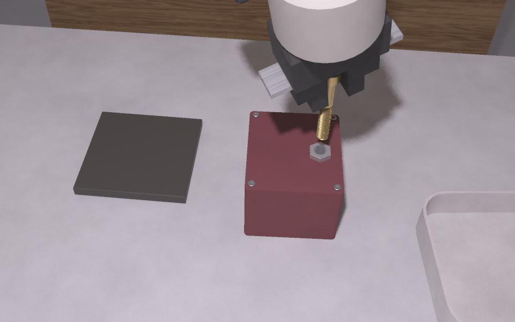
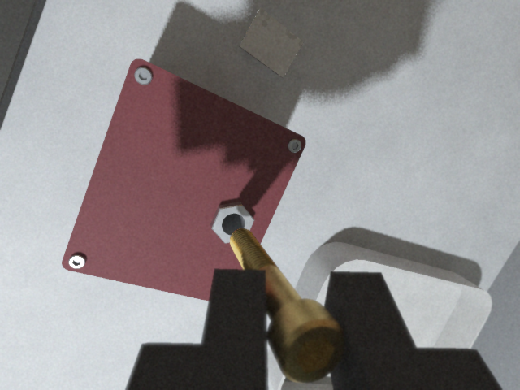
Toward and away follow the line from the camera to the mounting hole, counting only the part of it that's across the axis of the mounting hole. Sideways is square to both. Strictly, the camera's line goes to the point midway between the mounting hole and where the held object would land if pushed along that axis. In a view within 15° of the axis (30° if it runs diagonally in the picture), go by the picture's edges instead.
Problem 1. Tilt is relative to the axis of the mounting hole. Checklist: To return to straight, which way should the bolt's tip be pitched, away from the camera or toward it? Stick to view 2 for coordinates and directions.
The tip should be pitched 2° toward the camera.
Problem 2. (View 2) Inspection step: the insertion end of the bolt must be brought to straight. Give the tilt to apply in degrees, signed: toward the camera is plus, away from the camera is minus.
2°
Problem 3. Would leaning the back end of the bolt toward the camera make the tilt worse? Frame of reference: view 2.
Yes
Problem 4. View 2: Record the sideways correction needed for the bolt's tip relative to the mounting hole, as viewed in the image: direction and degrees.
Right, 2°
